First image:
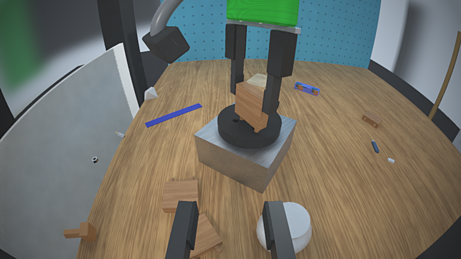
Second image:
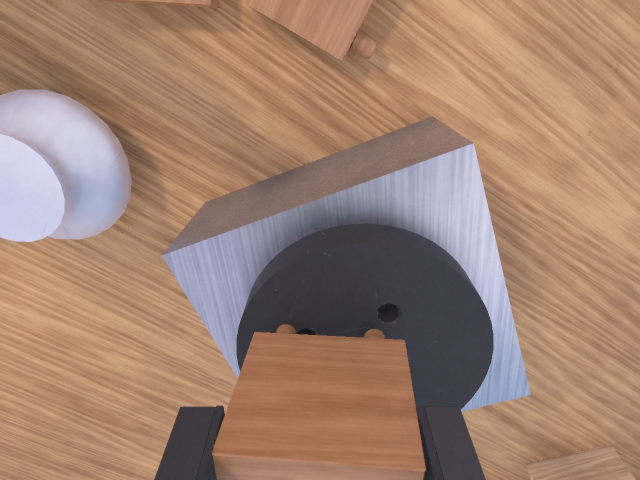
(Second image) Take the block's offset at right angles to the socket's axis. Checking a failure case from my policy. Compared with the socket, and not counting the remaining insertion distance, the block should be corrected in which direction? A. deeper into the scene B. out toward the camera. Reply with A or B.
B
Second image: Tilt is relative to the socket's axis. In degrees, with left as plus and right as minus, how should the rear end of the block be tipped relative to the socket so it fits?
-3°
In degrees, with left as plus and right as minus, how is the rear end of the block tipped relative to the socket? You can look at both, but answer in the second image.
+3°
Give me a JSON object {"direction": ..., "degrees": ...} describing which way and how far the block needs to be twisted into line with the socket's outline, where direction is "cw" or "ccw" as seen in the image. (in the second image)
{"direction": "ccw", "degrees": 21}
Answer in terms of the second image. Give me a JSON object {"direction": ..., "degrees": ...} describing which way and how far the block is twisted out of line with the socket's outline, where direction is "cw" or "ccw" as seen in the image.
{"direction": "cw", "degrees": 21}
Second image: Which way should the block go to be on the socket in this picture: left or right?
right
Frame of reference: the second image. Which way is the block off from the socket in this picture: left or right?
left
